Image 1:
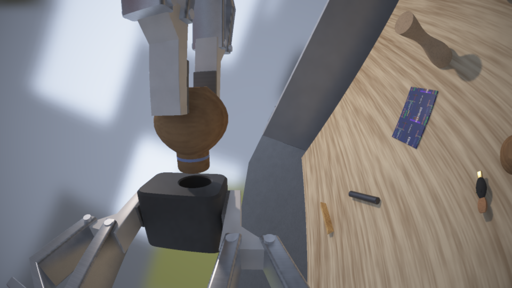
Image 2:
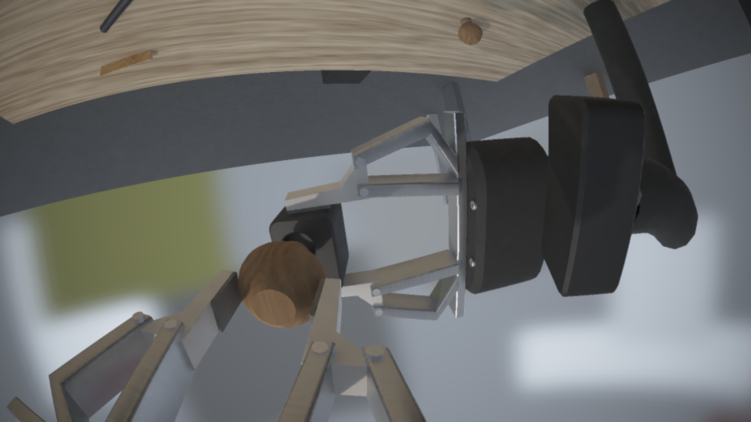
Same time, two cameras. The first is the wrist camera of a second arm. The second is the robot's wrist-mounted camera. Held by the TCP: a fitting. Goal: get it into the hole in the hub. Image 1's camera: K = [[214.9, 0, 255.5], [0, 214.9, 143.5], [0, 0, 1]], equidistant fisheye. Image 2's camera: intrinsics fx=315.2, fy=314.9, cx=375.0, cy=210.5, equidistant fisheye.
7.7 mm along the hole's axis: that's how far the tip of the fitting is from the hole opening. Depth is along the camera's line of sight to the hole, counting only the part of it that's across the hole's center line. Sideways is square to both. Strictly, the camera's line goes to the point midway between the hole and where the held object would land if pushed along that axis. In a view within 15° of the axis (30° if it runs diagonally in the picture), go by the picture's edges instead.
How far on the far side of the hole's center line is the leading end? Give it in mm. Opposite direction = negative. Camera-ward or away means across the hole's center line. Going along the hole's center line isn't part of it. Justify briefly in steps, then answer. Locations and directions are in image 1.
Image 1: leading end at (193,167), hole at (195,181)
Image 2: leading end at (294,256), hole at (298,249)
Let g be the gap along the axis, d the offset away from image 1's camera, and s the offset to the right in image 1
s ≈ 0.0 mm
In image 1 it looks 7.2 mm out along the axis: 0.93 g + 0.36 d = 7.2
In image 2 it looks 0.0 mm across the axis (right is positive): -0.59 d - 0.81 s = 0.0
Solving: g = 7.7 mm, d = 0.0 mm
So: 0.0

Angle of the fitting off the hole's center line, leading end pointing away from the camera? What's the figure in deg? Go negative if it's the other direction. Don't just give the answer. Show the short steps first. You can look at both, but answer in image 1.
If it were straight, the fitting would be seen about 72° from end-on
It's seen about 68° from end-on
Its back end leans 72 - 68 = 4° closer to the camera, so its leading end points farther from the camera
So: 4
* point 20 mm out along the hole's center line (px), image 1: (192,145)
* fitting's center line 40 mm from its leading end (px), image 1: (190,91)
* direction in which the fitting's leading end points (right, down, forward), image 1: [-0.02, 0.96, 0.27]
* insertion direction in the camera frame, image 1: [-0.01, 0.98, 0.20]
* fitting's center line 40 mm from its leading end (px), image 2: (274,305)
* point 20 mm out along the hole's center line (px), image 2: (287,269)
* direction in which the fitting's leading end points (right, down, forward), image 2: [-0.04, -0.33, 0.94]
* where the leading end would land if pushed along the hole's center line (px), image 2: (298,249)
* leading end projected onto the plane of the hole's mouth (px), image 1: (195,181)

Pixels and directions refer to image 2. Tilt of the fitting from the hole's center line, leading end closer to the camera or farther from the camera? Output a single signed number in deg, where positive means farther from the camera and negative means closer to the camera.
3
